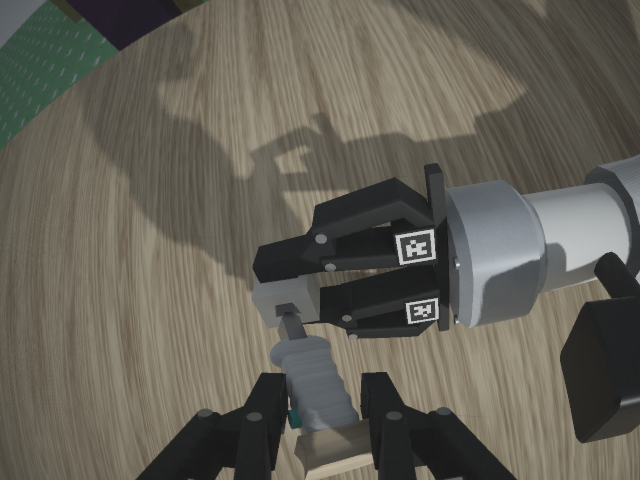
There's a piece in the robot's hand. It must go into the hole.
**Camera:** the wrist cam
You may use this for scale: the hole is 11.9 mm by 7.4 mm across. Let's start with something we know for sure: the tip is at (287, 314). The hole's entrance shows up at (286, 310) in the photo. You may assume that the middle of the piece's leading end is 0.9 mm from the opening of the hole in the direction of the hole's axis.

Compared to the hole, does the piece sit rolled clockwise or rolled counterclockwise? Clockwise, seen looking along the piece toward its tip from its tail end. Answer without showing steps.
Clockwise
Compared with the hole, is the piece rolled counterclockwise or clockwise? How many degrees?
Clockwise, 23°
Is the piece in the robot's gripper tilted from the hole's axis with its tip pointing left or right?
Left
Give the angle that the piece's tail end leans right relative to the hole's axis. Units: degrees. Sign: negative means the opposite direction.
18
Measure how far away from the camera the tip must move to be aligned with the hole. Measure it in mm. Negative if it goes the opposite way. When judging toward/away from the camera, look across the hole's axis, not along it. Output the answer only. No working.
-1.7
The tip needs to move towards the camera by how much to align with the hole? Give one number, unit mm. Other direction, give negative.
1.7
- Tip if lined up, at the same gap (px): (286, 311)
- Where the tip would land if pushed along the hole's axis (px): (287, 312)
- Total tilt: 18°
